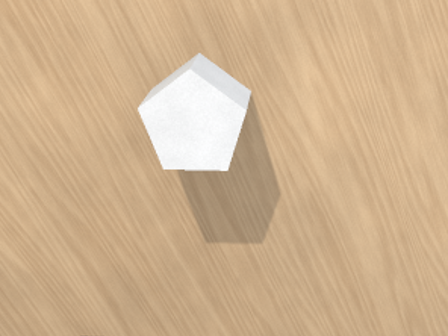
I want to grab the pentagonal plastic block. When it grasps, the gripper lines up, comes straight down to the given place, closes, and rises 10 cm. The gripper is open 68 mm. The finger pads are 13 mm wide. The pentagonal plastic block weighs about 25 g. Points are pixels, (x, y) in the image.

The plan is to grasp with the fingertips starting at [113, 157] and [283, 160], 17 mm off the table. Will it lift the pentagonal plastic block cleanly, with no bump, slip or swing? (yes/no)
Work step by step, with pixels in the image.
Way in: clear.
The fingers overlap it by 10 mm from their tips.
Width at the pads: 28 mm
Once gripped, the pads press on it about 20° from head-on.
Weight: about 25 g
Center of mass: [197, 116], 15 mm horizontally from the middle of where it's gripped
The pads can hold that.
Answer: yes
